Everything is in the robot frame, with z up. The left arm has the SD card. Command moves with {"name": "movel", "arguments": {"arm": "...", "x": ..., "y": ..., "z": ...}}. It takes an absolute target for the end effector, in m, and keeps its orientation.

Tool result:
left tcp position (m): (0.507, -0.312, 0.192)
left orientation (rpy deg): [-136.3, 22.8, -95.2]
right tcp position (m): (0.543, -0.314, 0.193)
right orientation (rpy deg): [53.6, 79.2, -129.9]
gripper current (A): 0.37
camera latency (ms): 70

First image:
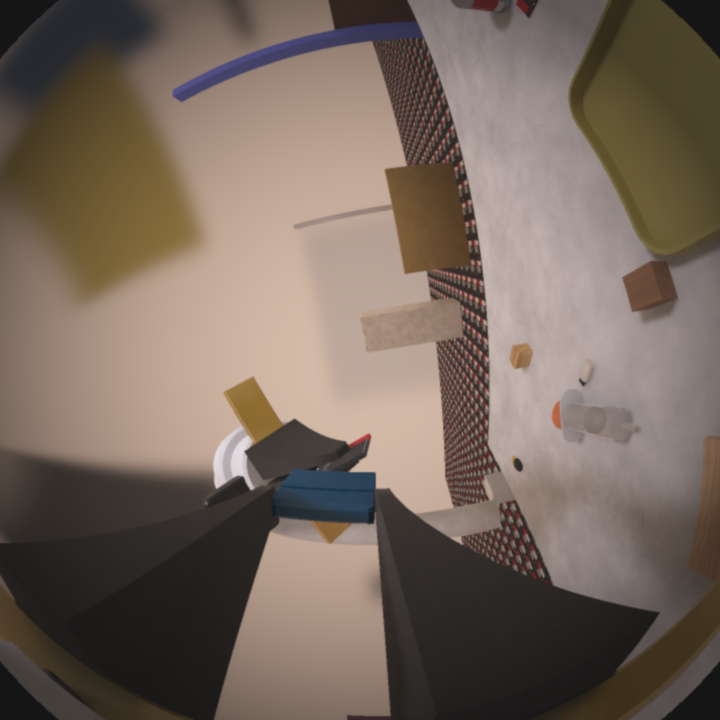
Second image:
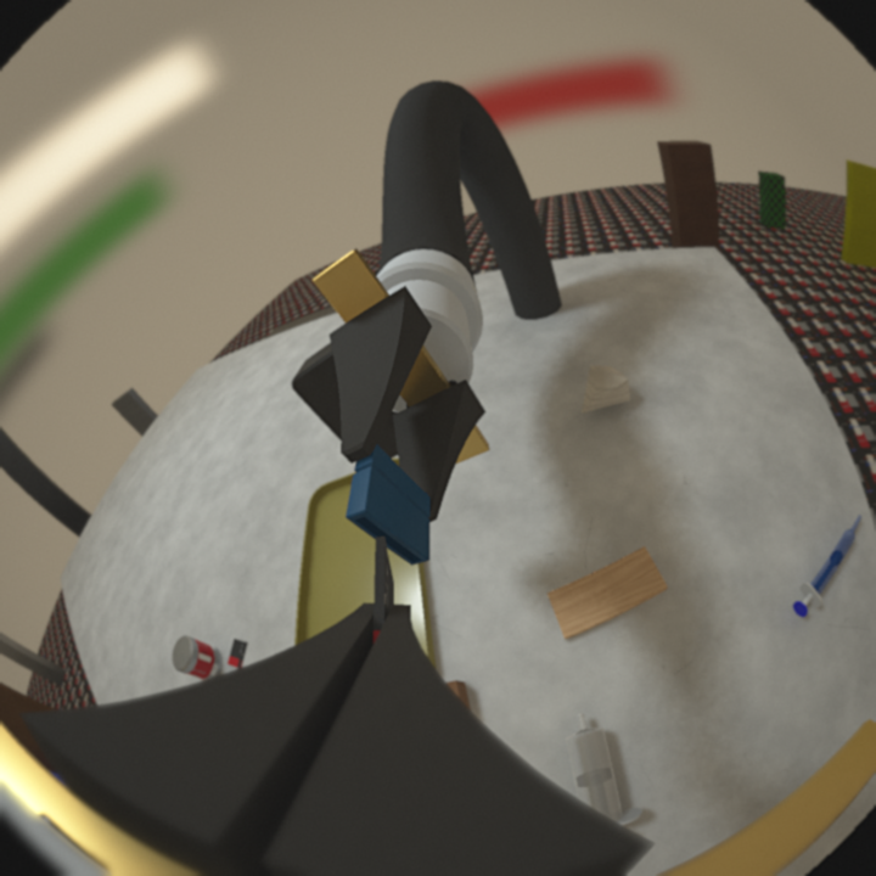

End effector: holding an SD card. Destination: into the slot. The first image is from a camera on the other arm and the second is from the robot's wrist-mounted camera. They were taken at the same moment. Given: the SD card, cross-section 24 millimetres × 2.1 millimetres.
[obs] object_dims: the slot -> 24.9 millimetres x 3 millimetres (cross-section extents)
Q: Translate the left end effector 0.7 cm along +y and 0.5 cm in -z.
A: {"name": "movel", "arguments": {"arm": "left", "x": 0.507, "y": -0.305, "z": 0.187}}
